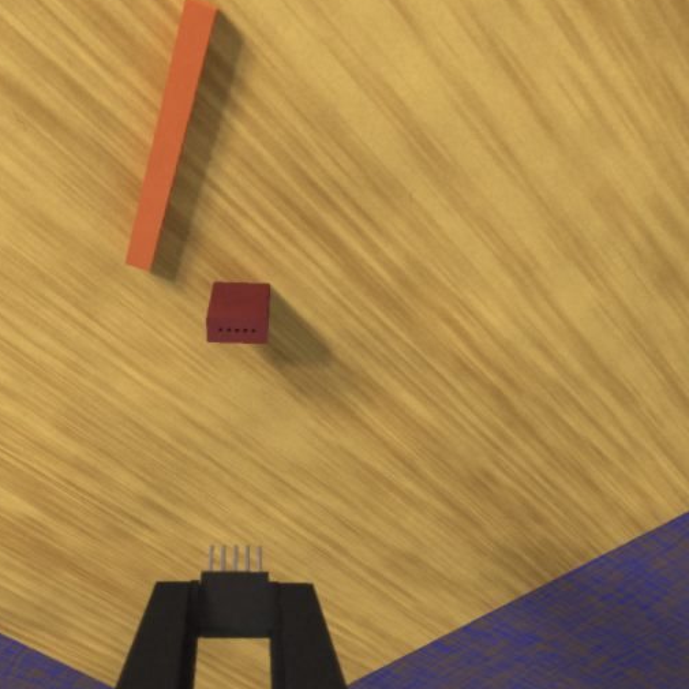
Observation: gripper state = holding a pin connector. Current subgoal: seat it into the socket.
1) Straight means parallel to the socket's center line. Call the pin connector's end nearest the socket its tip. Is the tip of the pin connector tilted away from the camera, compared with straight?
No

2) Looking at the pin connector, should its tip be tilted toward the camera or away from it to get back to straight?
away

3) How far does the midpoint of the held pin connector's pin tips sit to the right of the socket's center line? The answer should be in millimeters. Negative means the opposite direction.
5

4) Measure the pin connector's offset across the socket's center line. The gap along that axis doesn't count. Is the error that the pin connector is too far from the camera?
Yes

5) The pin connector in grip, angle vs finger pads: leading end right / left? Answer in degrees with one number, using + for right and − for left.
0

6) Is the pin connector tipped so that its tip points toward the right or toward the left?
Its tip points toward the left.

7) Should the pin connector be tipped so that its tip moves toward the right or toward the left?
Its tip should move toward the right.
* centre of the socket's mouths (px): (237, 330)
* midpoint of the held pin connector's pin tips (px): (235, 546)
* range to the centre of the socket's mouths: 20.4 cm
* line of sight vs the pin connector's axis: 51°
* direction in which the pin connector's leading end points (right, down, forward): [-0.02, -0.67, 0.74]
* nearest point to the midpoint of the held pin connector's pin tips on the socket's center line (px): (213, 527)
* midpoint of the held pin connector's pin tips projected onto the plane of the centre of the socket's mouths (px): (252, 346)
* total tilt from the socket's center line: 4°
